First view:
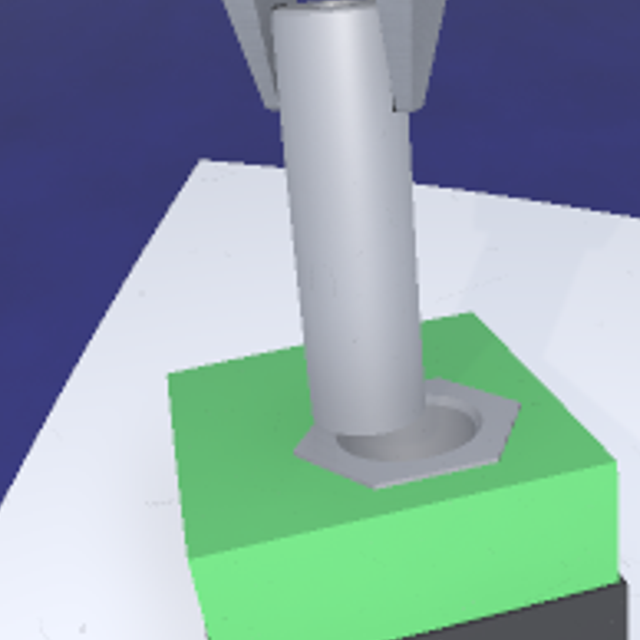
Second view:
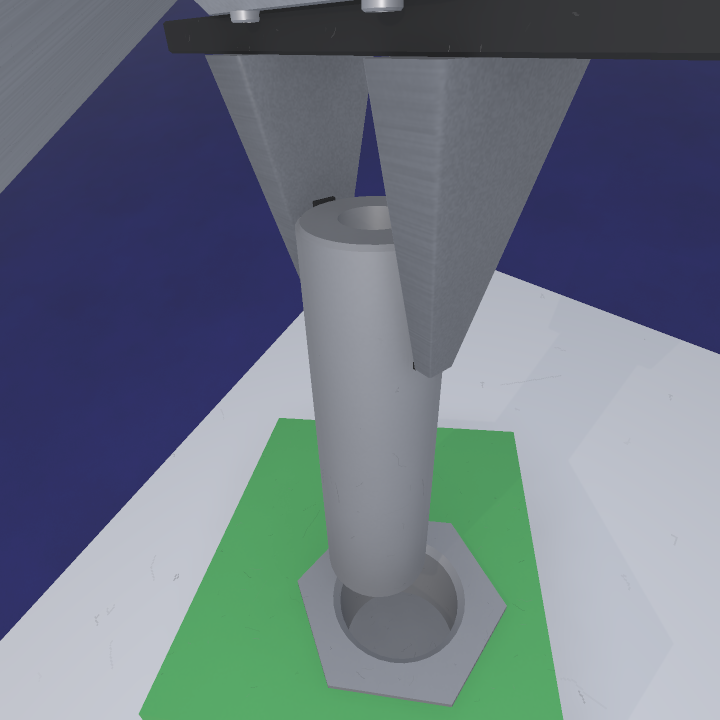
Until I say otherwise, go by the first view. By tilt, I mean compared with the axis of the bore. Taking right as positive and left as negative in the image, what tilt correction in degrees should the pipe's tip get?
2.6°
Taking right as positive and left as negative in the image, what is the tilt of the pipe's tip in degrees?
-2.6°
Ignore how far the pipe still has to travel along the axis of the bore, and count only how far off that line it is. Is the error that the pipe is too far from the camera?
Yes
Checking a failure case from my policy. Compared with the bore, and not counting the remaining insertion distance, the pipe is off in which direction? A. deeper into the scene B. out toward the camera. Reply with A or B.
A
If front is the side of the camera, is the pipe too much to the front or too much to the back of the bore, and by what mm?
Too much to the back, 11.1 mm.
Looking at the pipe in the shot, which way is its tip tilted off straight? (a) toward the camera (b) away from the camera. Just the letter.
b
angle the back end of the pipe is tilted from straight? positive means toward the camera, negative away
+1.8°
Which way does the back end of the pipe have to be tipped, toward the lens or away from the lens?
Away from the lens
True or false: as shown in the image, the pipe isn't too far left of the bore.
False
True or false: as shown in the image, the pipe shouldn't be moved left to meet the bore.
True
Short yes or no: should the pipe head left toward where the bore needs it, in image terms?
No
